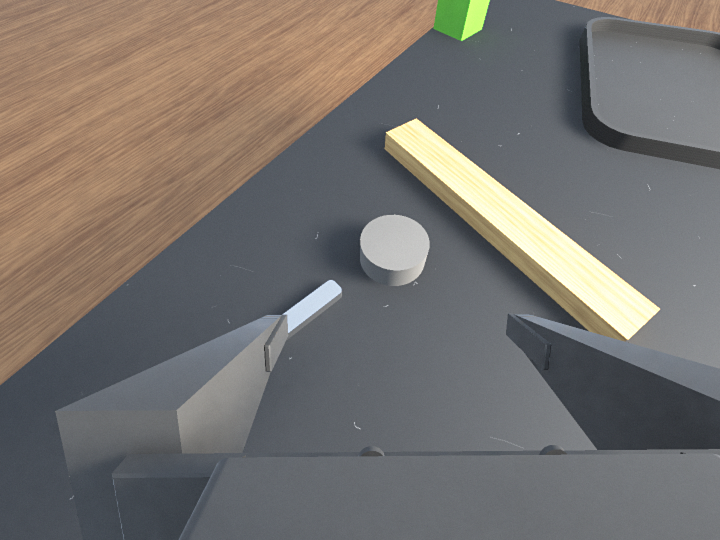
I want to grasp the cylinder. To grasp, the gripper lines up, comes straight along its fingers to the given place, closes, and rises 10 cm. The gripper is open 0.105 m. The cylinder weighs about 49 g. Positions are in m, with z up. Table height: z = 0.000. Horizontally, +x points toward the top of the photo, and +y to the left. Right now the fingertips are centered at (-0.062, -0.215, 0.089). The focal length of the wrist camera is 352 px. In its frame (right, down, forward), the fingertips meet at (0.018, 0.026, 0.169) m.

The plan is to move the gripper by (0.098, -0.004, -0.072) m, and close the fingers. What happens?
It's held firmly, and lifts cleanly.

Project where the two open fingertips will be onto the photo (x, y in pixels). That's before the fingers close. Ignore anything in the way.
(320, 246) and (451, 246)

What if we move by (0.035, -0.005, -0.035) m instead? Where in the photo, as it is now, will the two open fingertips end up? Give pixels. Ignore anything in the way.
(311, 295) and (480, 295)

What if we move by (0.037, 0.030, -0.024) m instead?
(250, 283) and (427, 282)
